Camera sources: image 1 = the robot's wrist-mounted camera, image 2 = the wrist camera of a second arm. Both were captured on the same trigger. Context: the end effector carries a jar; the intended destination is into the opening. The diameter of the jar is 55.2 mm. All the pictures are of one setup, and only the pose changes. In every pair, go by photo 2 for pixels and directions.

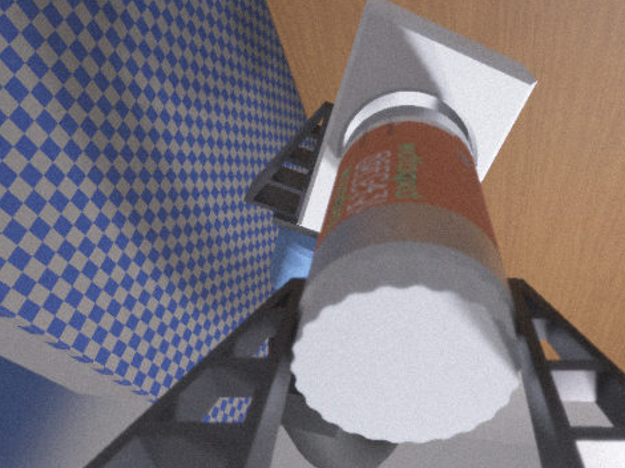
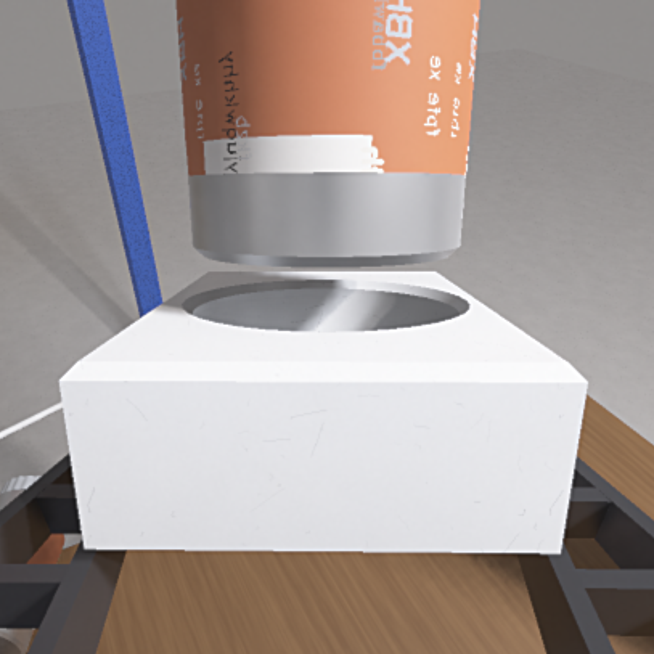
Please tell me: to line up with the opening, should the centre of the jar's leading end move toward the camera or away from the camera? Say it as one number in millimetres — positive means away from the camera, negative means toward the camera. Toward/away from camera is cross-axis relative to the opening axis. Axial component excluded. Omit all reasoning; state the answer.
0.0
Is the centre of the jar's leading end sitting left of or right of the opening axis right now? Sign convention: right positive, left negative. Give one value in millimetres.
0.0

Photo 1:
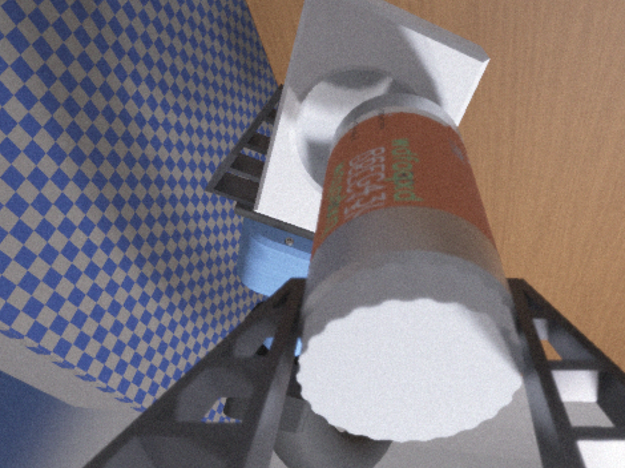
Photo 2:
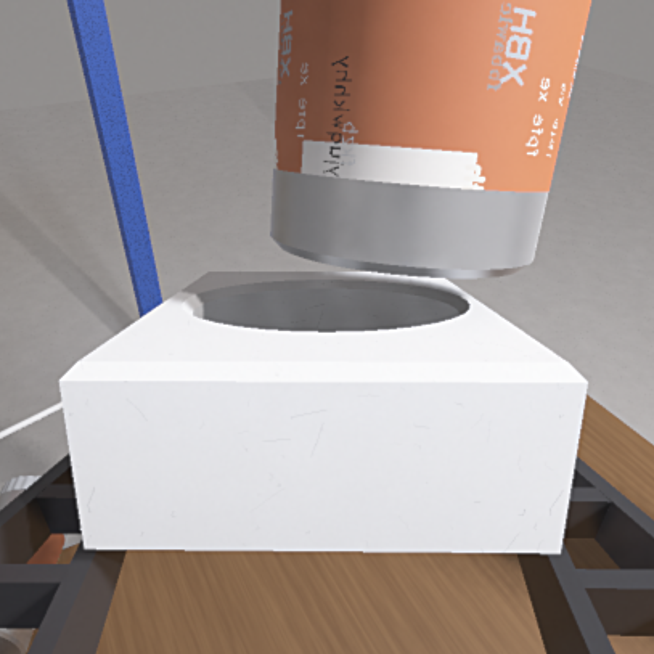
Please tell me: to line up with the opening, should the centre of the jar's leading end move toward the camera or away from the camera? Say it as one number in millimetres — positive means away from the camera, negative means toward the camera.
-3.7
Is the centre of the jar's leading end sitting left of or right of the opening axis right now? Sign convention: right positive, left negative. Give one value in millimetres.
15.3
